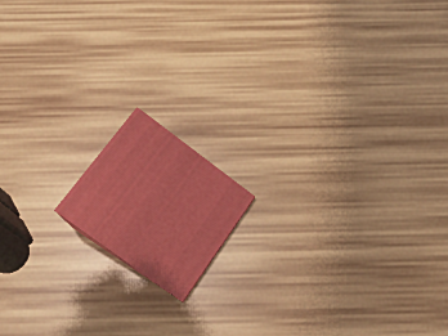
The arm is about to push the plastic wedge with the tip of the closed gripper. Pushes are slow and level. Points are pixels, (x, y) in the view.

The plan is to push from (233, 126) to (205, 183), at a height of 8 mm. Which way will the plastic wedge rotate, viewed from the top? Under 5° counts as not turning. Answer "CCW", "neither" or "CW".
CW
